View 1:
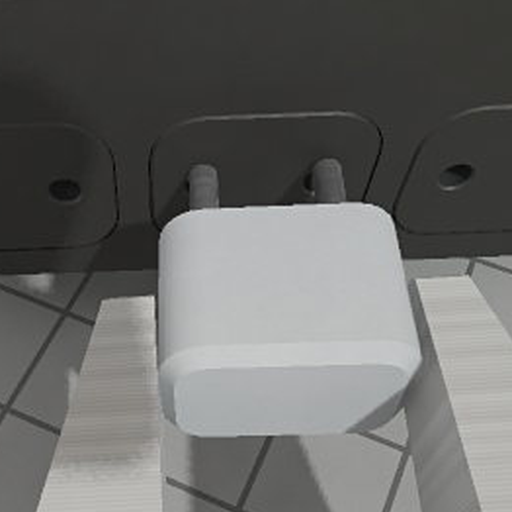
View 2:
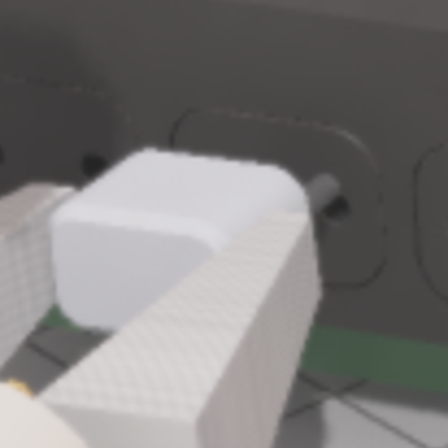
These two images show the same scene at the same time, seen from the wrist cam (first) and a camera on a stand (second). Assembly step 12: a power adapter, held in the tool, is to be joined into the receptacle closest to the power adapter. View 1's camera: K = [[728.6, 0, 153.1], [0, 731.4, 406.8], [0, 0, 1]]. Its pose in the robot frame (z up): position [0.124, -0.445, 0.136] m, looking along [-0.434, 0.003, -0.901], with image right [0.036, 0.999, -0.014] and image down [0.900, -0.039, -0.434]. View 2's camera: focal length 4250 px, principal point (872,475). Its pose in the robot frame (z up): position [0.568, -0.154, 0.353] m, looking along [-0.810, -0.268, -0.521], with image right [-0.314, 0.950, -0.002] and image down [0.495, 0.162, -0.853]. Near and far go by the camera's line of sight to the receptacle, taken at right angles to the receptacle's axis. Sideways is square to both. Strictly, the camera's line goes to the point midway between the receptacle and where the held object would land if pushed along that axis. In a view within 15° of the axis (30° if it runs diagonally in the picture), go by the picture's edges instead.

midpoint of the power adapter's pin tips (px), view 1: (264,170)
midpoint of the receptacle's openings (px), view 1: (260,185)
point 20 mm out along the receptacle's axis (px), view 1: (273,288)
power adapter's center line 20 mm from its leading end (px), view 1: (273,269)
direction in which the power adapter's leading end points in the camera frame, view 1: [0.01, -0.86, 0.51]
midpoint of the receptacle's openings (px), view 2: (277,199)
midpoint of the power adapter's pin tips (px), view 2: (273,178)
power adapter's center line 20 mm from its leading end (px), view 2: (211,226)
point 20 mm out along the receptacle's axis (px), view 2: (220,257)
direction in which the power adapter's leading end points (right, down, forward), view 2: [0.35, -0.42, 0.84]
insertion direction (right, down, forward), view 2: [0.31, -0.50, 0.81]
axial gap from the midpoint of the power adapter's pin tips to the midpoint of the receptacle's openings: 0.7 mm
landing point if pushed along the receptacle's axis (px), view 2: (275,176)
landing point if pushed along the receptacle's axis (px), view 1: (263,167)
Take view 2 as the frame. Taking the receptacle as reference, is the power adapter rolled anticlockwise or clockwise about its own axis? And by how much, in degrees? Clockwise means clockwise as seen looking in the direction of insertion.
3 degrees anticlockwise
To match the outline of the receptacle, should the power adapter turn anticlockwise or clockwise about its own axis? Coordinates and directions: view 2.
clockwise
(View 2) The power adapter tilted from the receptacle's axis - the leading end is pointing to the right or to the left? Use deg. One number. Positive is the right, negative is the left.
5
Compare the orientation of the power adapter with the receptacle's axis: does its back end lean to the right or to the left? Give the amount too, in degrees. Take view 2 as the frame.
5 degrees left
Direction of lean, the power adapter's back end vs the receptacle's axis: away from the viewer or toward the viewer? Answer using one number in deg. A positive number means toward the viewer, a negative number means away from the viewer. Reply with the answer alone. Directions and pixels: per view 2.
2
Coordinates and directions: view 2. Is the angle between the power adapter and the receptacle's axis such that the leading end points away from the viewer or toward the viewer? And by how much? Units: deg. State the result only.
2 degrees away
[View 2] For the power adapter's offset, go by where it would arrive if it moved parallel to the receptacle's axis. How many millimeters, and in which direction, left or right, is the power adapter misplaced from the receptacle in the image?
2.6 mm, left
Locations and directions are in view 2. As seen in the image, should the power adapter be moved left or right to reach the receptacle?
Right
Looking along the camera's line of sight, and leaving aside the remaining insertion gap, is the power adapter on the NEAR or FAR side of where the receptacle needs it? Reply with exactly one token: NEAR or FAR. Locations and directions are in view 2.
NEAR
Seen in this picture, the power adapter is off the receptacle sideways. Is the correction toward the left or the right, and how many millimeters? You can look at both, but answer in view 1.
Toward the left, 0.8 mm
